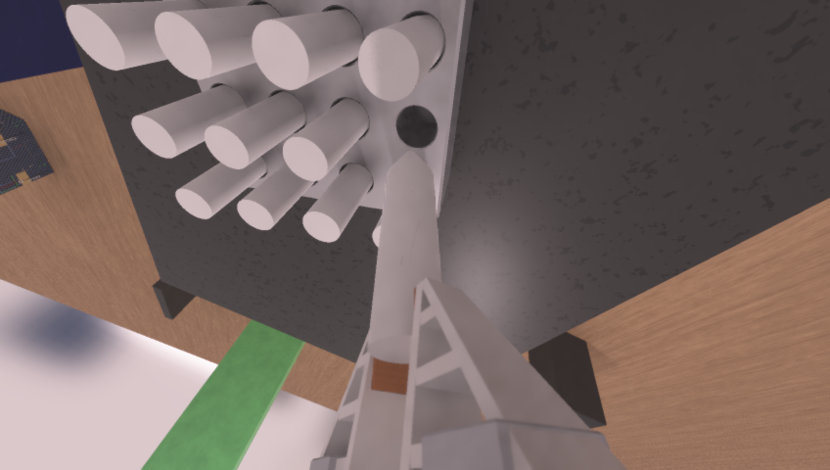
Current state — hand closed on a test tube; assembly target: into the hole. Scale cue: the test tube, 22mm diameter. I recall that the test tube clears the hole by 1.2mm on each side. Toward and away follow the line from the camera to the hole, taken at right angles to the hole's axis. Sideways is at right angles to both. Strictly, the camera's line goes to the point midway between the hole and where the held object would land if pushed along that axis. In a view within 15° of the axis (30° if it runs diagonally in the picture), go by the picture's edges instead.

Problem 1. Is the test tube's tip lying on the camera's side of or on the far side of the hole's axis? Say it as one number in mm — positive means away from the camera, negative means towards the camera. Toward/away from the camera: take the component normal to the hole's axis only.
0.3

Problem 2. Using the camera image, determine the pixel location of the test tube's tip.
(410, 155)

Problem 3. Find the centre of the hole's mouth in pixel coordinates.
(415, 128)

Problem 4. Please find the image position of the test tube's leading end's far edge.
(408, 159)

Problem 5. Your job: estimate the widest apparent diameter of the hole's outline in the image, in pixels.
43

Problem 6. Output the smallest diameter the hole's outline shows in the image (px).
40

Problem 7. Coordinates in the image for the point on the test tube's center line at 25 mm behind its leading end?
(409, 187)

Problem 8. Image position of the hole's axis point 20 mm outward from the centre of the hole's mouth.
(407, 142)

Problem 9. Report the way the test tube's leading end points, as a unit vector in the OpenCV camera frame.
[0.00, -0.75, 0.67]

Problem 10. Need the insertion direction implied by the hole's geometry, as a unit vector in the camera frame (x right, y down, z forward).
[0.21, -0.65, 0.73]

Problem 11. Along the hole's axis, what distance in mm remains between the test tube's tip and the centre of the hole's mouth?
30.4 mm

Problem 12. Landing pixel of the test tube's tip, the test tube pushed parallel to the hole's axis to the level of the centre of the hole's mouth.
(422, 132)

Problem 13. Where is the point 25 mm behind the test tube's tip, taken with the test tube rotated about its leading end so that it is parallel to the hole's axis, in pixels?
(397, 180)
